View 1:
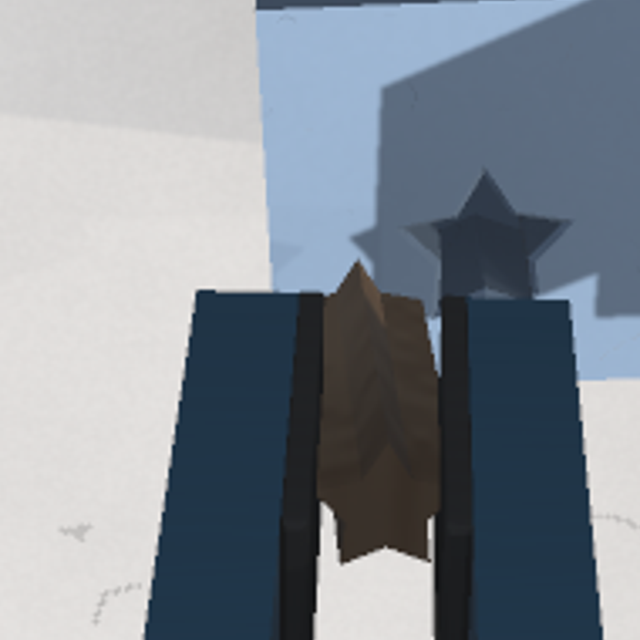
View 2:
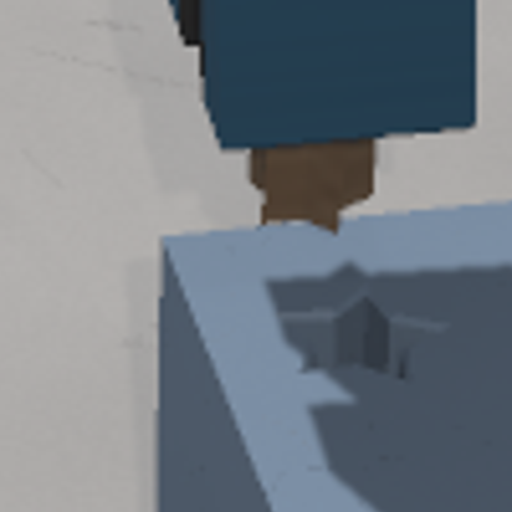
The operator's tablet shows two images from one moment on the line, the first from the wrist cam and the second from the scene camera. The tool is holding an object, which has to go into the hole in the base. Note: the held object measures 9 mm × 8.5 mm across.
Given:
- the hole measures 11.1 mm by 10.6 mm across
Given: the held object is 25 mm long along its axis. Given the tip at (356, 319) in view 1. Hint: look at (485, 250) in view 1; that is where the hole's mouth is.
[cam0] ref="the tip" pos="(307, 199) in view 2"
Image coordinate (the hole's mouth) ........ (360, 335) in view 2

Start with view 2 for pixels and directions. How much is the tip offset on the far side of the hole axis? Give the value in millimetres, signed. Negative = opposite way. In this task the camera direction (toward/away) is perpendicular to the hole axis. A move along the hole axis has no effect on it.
8

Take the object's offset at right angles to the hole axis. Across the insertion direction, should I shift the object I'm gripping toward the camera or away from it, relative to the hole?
I should shift it toward the camera.

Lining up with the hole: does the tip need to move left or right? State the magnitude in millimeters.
4 mm right
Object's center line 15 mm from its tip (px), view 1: (373, 428)
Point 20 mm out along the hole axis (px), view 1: (506, 397)
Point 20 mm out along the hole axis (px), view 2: (371, 93)
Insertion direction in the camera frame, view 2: [-0.05, 0.83, 0.55]
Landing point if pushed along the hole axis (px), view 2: (304, 267)
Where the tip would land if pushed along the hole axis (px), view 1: (354, 279)

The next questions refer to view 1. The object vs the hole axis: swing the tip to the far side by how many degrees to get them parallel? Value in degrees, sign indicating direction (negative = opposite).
-1
